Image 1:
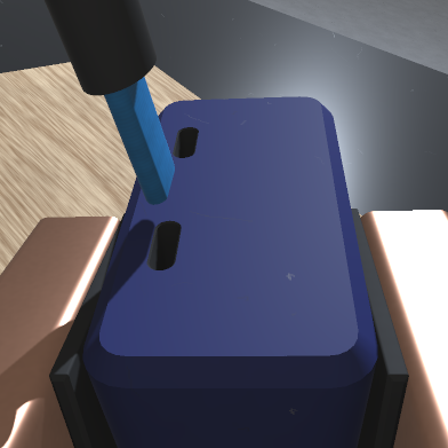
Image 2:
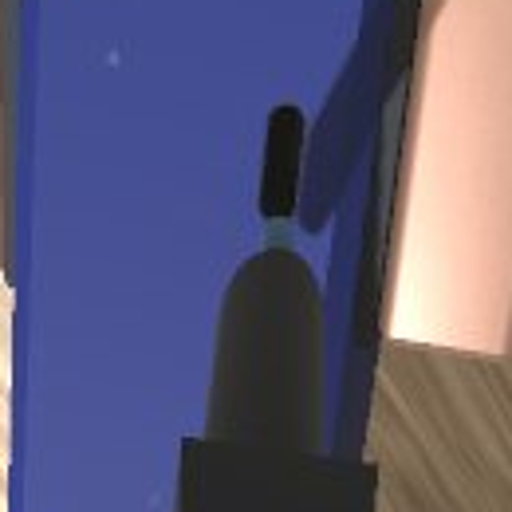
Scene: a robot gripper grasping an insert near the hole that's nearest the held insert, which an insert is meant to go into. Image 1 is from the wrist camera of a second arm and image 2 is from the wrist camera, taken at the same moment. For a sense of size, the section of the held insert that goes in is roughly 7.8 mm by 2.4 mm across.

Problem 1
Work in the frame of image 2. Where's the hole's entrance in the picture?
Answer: (282, 164)

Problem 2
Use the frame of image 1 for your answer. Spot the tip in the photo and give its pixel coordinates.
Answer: (161, 184)

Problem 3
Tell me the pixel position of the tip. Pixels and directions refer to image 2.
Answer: (273, 270)

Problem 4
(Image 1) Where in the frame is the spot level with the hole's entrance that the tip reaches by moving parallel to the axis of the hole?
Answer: (165, 208)

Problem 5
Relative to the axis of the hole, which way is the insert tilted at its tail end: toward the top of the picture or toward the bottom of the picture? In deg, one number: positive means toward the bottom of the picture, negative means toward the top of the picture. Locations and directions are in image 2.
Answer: 0.2

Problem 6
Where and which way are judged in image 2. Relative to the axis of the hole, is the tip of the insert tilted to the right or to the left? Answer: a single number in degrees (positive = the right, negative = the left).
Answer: -9.8

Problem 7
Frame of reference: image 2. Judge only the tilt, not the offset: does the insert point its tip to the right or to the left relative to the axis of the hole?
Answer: left

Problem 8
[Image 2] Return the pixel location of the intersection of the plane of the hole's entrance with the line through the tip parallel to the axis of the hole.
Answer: (281, 258)

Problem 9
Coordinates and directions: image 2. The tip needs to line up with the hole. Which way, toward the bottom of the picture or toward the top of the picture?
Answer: up

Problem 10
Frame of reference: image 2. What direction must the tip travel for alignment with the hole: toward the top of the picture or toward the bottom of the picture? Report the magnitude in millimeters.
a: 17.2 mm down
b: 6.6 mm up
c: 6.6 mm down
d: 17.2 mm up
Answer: b

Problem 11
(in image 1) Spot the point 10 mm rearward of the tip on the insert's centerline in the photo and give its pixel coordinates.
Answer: (129, 96)

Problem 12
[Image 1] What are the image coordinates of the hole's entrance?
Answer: (164, 244)

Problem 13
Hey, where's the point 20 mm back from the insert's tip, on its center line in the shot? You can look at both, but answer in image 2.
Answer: (268, 361)

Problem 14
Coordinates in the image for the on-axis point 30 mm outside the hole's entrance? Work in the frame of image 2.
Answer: (190, 284)

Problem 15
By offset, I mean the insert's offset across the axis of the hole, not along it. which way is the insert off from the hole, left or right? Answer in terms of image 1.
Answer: right

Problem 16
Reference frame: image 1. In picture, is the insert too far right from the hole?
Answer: Yes
